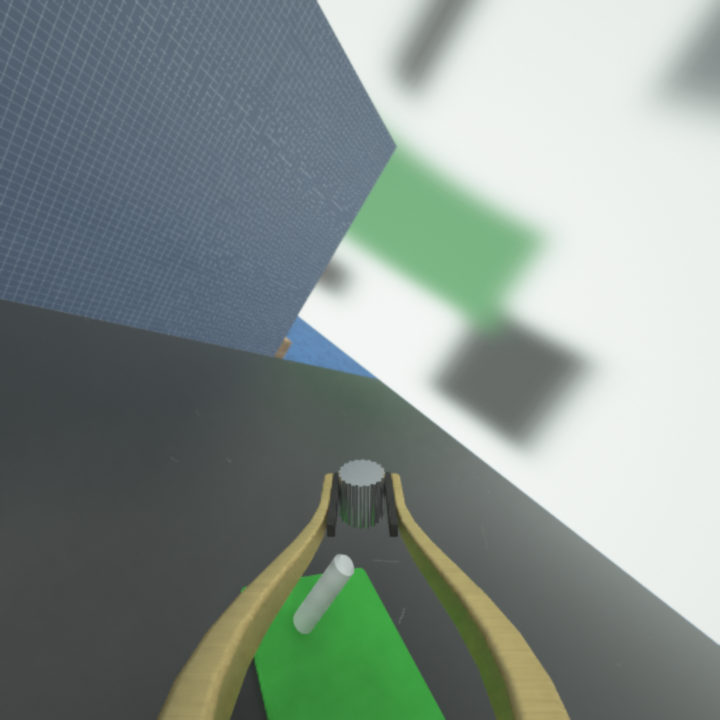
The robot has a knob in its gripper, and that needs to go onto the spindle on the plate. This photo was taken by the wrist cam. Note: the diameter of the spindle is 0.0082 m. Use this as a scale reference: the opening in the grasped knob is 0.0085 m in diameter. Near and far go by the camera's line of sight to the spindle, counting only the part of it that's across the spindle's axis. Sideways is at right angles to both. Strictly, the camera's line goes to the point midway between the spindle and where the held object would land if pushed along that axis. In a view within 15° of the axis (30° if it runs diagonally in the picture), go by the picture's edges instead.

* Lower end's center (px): (361, 512)
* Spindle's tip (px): (346, 561)
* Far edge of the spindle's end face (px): (349, 557)
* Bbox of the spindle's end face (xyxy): [339, 554, 353, 569]
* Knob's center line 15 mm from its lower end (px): (361, 476)
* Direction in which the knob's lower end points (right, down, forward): [0.00, 0.97, 0.25]
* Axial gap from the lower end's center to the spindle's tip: 13.6 mm
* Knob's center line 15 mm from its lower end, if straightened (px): (383, 480)
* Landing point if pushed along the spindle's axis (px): (342, 539)

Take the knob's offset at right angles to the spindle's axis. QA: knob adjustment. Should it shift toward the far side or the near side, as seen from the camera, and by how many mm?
Near side, 8.0 mm

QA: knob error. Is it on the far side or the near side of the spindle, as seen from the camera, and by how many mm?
Far side, 8.0 mm

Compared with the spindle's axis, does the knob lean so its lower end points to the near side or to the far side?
Far side

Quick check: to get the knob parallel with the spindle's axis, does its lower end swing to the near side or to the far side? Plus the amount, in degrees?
Near side, 17 degrees

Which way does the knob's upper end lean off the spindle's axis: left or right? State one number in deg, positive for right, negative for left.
-28

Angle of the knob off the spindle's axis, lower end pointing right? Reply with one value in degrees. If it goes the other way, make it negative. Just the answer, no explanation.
28
